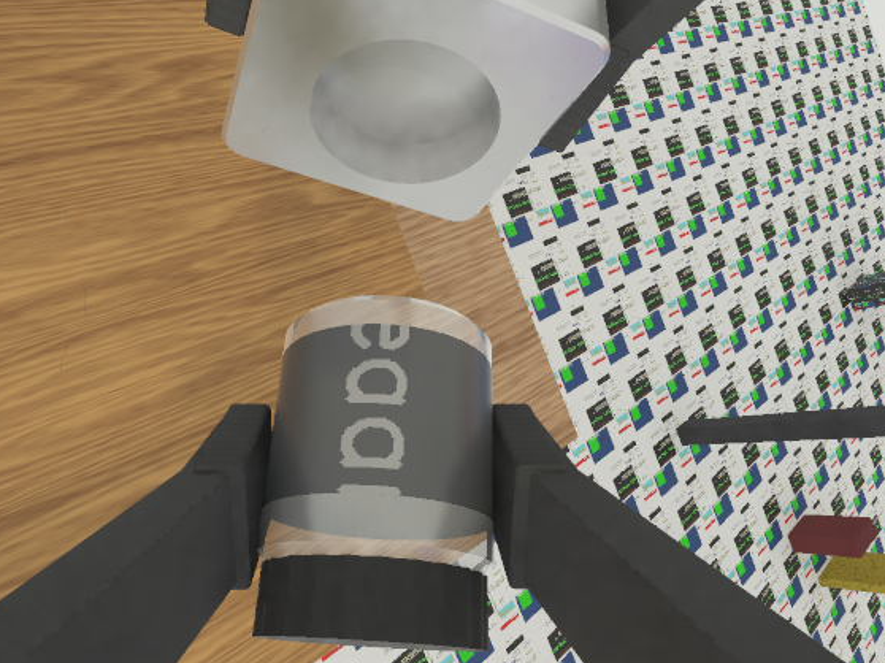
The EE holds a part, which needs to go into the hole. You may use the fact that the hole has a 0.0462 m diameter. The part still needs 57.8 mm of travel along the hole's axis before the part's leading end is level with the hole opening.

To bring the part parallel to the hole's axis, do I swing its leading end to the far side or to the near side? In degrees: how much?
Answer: 1 deg to the far side
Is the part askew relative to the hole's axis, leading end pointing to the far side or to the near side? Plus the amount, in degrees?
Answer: 1 deg to the near side
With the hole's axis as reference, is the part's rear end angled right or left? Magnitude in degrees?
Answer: 1 deg right
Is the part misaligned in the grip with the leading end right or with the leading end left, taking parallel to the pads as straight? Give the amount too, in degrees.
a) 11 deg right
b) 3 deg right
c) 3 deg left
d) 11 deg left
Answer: b
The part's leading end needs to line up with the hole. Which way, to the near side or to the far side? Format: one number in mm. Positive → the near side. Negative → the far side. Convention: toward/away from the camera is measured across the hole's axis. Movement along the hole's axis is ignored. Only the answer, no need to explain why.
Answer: +4
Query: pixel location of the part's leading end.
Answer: (388, 341)
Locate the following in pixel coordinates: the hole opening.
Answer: (404, 120)
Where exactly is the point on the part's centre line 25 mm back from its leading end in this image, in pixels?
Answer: (381, 456)
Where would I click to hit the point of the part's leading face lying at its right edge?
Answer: (480, 347)
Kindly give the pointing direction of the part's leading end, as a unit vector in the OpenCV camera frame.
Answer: [0.06, -0.90, 0.42]
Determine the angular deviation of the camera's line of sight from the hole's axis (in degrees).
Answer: 45
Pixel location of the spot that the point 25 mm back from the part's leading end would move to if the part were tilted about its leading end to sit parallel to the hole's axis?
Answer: (379, 455)
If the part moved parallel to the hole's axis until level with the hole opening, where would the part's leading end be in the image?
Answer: (406, 133)
